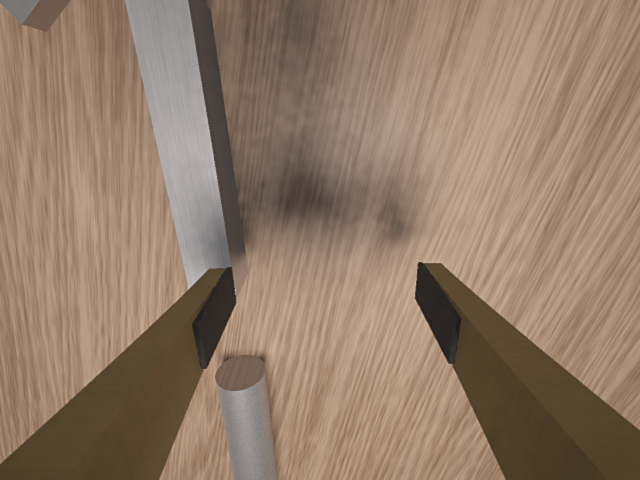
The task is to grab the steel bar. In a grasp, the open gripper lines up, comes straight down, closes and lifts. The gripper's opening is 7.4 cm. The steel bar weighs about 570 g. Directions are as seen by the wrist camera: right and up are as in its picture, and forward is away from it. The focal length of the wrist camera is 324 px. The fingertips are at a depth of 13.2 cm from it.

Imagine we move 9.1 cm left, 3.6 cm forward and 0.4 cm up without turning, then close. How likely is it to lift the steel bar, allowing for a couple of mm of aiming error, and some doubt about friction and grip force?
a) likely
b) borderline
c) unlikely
c

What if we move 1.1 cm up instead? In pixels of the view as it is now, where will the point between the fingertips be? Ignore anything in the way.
(325, 255)

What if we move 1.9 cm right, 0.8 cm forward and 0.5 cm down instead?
(368, 292)

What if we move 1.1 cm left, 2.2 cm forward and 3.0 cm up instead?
(301, 213)
